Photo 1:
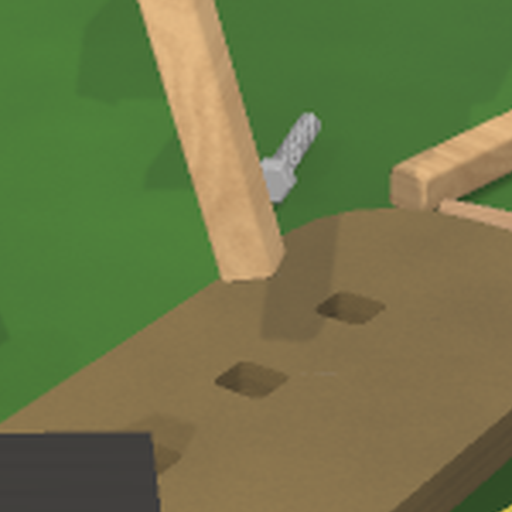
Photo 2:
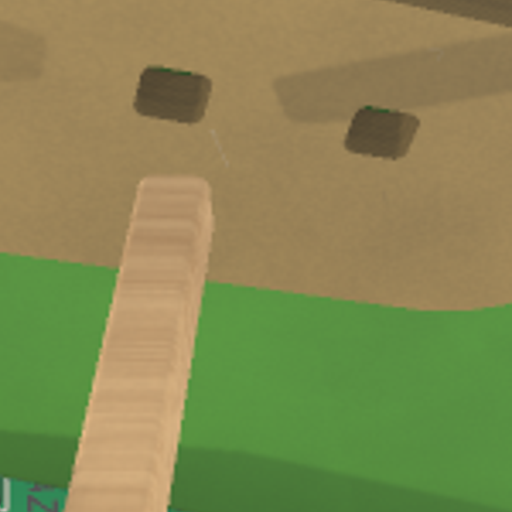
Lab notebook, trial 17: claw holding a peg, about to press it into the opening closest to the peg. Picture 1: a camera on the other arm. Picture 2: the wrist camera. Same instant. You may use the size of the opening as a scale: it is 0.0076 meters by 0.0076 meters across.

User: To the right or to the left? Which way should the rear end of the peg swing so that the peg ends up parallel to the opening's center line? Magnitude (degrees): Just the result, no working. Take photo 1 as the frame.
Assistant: Right, 16 degrees
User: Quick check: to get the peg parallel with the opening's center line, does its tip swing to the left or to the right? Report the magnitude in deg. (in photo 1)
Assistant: Left, 16 degrees
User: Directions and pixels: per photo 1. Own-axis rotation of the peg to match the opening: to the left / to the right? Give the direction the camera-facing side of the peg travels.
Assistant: Left
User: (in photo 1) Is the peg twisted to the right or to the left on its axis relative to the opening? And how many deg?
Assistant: Right, 18 degrees
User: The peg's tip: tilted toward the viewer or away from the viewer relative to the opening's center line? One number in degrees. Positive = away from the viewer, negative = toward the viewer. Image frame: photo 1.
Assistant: 1
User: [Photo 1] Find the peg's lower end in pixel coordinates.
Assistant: (254,267)
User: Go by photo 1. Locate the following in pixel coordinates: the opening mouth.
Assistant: (251,379)
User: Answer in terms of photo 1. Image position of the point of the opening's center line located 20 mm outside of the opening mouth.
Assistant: (255,236)
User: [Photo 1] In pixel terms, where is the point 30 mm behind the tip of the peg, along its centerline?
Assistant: (190,49)
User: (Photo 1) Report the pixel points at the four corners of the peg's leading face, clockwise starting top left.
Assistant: (237,257), (283,252), (271,278), (224,282)
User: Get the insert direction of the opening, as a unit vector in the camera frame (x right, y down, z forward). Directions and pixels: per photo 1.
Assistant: [0.00, 0.88, 0.48]
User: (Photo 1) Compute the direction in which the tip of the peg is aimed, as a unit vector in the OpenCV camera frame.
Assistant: [0.27, 0.84, 0.47]
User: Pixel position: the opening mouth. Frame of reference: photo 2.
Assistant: (172,95)
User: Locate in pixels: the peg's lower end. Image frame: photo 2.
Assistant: (177,203)
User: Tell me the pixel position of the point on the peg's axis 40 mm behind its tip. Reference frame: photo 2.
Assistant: (126,462)
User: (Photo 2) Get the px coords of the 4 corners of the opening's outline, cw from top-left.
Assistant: (143,63), (215,77), (200,126), (131,113)
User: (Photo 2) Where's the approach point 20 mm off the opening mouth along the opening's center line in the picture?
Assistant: (176,236)
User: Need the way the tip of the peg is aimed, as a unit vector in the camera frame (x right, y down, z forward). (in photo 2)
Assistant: [-0.08, -0.68, 0.73]
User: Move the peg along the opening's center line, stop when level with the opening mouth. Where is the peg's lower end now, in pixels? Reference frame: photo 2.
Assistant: (174,94)
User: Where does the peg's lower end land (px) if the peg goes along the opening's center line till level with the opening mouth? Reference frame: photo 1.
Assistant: (251,378)
